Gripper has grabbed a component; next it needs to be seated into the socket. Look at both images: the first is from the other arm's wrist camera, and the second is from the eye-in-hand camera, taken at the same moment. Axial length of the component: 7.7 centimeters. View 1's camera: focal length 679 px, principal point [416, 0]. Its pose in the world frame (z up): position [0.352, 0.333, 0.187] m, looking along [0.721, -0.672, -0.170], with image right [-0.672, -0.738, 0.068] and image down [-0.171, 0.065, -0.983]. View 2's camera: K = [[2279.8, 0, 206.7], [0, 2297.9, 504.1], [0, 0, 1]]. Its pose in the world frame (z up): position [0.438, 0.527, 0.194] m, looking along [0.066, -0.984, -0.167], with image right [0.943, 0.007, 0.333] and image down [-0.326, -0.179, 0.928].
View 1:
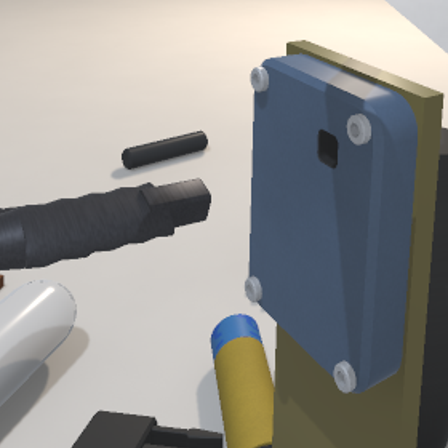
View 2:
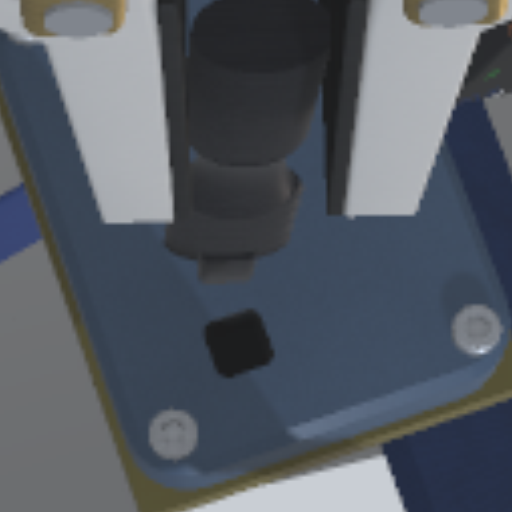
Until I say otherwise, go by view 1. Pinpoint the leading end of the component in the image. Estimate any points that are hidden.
[202, 199]
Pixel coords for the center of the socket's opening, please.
[327, 148]
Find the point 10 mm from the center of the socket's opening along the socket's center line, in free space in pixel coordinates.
[288, 159]
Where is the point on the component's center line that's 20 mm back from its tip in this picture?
[91, 222]
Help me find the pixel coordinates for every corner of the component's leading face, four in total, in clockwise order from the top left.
[199, 175], [212, 196], [206, 222], [193, 202]
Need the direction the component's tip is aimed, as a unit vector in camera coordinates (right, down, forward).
[0.74, 0.00, 0.68]
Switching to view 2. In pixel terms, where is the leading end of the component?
[223, 256]
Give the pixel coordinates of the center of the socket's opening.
[238, 343]
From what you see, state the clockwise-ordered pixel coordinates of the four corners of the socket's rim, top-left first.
[202, 326], [255, 307], [274, 360], [221, 378]
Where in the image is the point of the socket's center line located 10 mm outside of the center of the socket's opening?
[240, 322]
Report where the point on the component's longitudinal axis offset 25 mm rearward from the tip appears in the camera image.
[233, 199]
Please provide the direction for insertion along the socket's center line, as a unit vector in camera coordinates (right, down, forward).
[-0.01, 0.18, 0.98]
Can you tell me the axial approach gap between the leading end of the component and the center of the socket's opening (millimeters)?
29
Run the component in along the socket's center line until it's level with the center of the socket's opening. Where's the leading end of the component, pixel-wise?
[220, 324]
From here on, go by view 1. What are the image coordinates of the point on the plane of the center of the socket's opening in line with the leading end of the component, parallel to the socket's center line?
[330, 163]
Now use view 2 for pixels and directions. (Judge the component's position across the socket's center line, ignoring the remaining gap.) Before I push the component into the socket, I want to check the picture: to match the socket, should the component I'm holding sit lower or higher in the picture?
lower
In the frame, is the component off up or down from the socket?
up
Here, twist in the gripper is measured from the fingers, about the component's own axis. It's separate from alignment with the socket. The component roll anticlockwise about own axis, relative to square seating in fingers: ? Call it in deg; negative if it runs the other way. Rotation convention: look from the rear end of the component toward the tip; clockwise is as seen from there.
2
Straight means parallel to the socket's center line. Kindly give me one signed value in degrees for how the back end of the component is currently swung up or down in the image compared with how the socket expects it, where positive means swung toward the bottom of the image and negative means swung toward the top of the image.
+3°
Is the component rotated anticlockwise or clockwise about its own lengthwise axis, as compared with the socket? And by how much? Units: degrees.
16° clockwise
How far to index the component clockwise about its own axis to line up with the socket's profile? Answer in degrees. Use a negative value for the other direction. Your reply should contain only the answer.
-16
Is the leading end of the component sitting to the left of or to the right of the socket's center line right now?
Left
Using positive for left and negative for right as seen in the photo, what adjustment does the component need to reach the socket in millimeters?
-2 mm
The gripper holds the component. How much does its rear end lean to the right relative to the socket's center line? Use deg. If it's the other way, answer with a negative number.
1
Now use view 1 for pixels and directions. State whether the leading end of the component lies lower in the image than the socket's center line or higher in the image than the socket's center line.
Lower
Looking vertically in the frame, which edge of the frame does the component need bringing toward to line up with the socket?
The top edge
